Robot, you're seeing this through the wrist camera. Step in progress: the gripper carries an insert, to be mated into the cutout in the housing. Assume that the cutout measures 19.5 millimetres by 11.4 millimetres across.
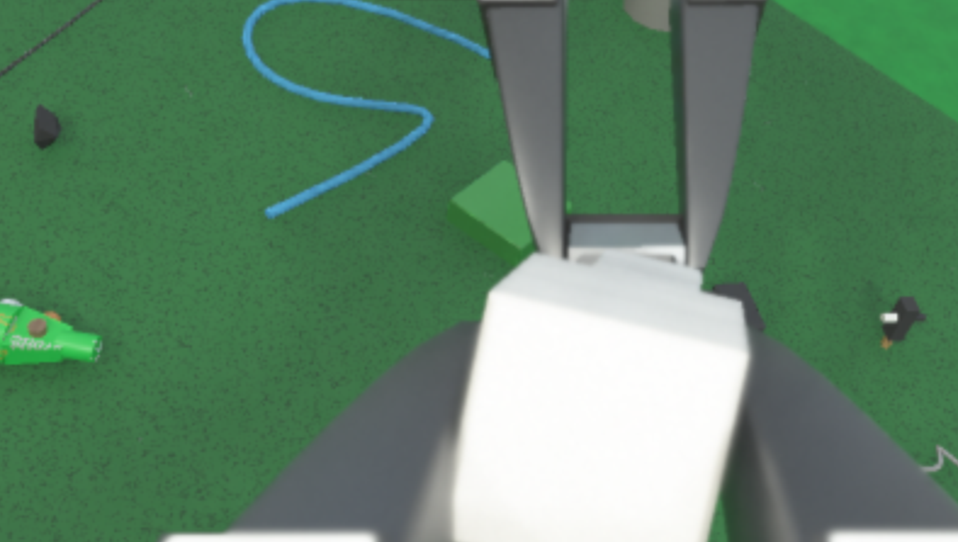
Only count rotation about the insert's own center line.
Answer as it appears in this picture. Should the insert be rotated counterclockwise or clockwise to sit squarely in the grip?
counterclockwise
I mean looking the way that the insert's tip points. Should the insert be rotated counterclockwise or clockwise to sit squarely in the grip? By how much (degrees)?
counterclockwise, 12.6°
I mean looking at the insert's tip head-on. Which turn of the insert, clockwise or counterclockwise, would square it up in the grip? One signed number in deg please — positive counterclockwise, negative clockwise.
-12.6
